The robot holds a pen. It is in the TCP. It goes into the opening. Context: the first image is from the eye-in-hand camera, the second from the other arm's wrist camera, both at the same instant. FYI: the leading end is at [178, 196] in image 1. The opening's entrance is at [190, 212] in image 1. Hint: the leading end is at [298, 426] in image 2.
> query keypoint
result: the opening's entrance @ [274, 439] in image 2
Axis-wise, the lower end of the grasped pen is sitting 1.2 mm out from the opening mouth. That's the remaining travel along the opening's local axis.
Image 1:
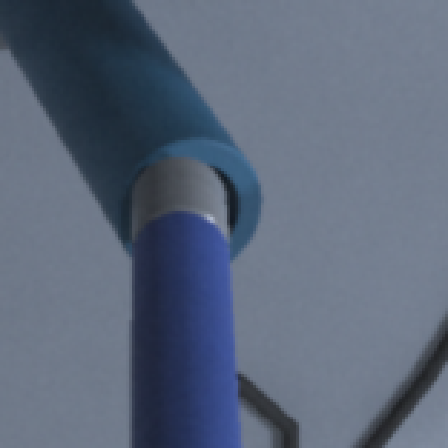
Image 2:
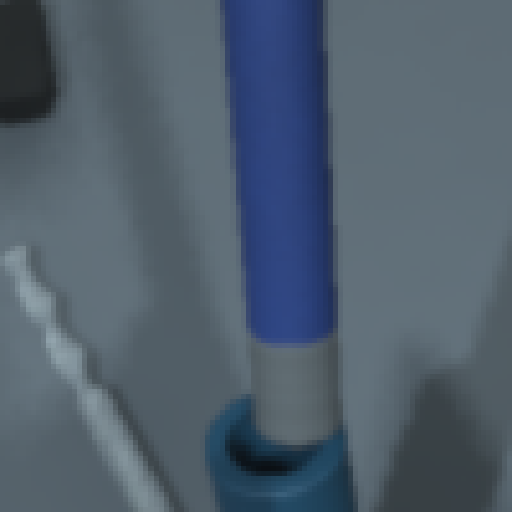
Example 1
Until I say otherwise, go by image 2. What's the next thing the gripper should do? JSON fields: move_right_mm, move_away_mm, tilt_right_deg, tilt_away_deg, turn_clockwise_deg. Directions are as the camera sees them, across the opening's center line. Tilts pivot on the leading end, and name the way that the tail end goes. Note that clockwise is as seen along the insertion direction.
{"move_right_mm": -3.1, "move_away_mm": -0.3, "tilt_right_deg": -6, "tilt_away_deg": -13, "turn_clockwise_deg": 0}
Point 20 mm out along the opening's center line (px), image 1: [240, 289]
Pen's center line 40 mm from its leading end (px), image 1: [184, 374]
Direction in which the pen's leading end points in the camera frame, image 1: [-0.02, -0.63, 0.77]
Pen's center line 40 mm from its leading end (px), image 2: [279, 119]
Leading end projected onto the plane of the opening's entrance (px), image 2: [300, 432]
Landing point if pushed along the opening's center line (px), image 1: [175, 192]
